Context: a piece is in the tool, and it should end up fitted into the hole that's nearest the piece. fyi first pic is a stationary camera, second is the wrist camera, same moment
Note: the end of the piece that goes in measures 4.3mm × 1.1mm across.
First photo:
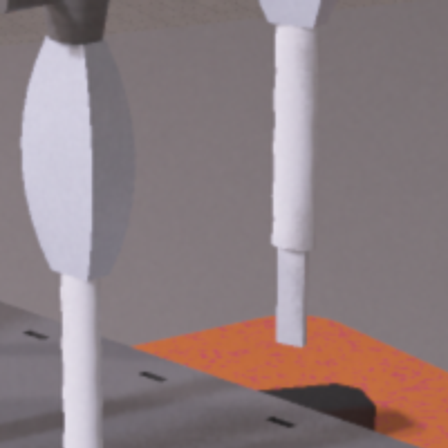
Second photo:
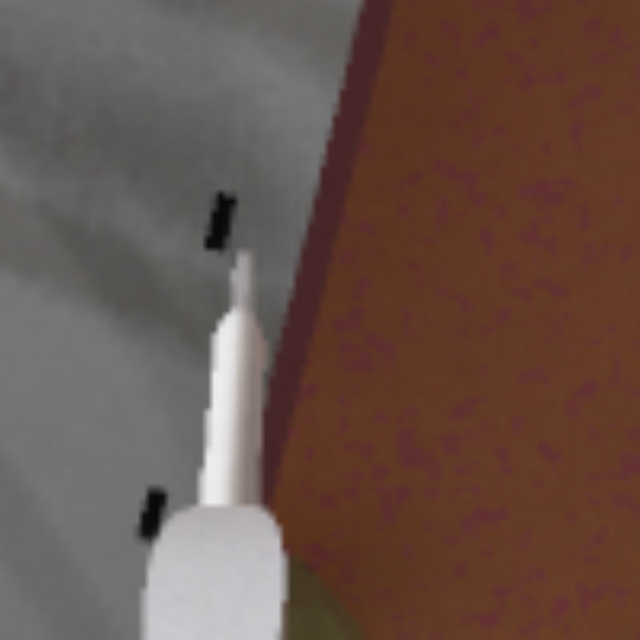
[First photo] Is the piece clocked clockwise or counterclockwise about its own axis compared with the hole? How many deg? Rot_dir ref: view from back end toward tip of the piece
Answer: Unclear from this view: probably between 3° counterclockwise and 32° counterclockwise. A closer look or another angle would help.
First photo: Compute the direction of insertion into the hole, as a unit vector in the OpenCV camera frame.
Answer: [0.01, 0.90, 0.43]
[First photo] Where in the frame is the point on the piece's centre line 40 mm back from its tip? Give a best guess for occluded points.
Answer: (297, 56)
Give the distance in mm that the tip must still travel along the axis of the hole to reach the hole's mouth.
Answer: 11.0 mm
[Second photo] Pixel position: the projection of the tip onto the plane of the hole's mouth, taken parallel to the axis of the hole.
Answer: (247, 225)
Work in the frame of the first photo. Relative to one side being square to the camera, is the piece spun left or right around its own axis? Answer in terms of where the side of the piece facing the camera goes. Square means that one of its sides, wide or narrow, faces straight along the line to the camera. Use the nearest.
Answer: left
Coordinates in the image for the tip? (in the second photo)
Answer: (244, 277)
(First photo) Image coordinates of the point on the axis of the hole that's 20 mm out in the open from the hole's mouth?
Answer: (283, 285)
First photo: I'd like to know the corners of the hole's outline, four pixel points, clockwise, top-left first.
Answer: (264, 419), (272, 416), (297, 425), (289, 428)
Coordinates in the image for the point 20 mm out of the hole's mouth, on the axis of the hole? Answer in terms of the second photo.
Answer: (211, 320)
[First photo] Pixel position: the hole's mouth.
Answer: (281, 422)
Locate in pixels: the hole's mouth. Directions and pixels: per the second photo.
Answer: (220, 222)
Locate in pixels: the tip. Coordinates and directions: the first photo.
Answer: (291, 343)
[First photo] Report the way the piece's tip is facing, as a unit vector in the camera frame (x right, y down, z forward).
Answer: [0.01, 0.90, 0.43]
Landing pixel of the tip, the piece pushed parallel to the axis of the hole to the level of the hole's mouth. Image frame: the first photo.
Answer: (290, 418)
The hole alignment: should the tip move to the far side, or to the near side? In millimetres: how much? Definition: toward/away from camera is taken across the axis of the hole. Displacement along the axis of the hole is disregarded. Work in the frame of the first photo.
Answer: near side, 1.7 mm
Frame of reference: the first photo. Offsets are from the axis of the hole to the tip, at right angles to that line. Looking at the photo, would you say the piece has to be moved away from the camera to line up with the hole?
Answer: No
